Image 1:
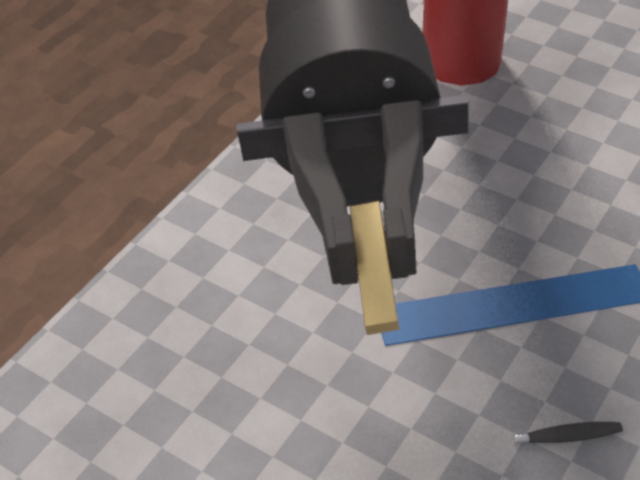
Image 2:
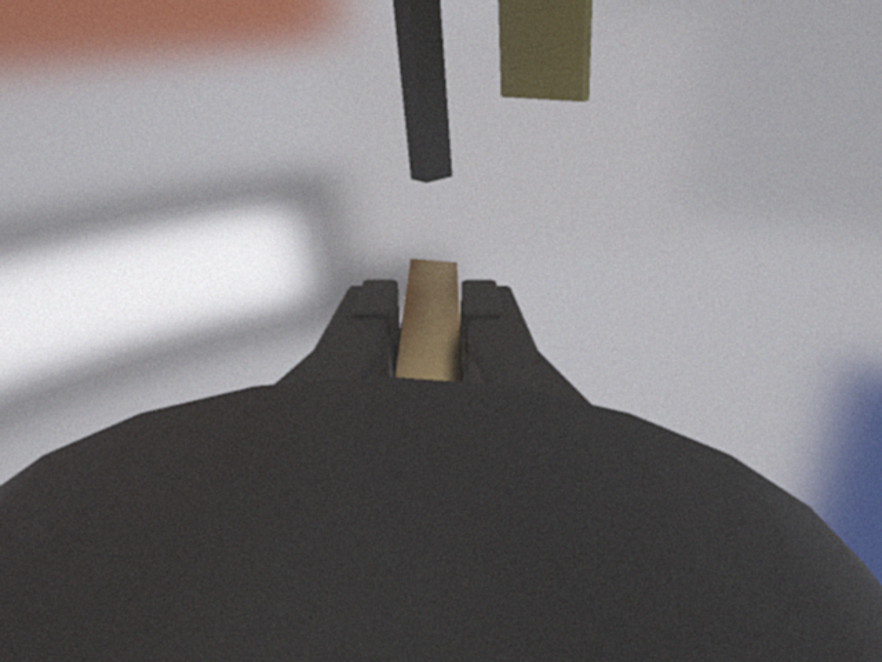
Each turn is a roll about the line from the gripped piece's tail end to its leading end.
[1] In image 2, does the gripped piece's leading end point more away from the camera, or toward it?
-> Away
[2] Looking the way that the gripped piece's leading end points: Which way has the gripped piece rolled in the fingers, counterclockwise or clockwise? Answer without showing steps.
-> Clockwise
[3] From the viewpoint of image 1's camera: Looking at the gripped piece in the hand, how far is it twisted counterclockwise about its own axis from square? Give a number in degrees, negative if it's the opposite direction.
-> 5
